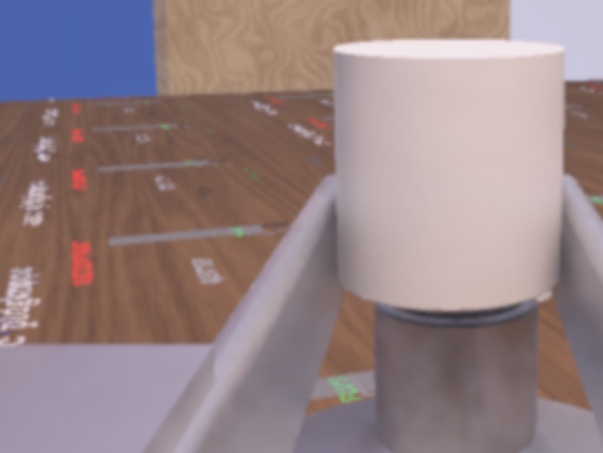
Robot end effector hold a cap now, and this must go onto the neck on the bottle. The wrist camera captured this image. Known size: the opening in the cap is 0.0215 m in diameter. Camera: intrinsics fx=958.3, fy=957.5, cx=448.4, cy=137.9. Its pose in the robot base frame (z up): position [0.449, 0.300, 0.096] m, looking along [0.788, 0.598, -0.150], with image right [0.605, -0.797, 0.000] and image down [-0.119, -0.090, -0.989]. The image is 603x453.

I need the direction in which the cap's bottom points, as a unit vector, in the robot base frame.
[0.02, 0.01, -1.00]

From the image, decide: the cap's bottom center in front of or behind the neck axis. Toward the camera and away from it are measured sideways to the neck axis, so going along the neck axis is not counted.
in front

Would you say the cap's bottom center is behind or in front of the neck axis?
in front

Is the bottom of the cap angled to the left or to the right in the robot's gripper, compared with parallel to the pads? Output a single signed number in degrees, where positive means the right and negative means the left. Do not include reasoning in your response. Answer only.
0.0

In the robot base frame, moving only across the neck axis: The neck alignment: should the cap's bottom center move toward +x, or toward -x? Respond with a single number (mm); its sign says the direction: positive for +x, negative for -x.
7

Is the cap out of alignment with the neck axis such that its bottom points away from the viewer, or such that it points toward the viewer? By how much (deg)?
away, 1.3°

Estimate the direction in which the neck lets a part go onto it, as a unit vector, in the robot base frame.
[0.00, 0.00, -1.00]

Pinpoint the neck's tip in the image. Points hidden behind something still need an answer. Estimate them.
[455, 297]

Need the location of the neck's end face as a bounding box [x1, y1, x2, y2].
[377, 274, 534, 323]

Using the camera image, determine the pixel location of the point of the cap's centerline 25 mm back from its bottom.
[449, 60]

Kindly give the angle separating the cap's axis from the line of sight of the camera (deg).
72.0°

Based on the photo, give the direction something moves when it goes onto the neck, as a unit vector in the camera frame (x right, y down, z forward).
[0.00, 0.99, 0.15]

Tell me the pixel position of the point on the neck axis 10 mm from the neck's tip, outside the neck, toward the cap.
[456, 219]

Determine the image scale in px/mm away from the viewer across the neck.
2.5

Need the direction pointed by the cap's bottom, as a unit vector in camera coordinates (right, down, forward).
[0.00, 0.99, 0.17]

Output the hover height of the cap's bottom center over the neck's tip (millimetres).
6 mm

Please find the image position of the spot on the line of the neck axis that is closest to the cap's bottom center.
[455, 254]

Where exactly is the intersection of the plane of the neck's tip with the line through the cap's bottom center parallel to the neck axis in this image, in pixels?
[448, 319]

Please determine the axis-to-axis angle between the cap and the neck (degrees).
1.3°
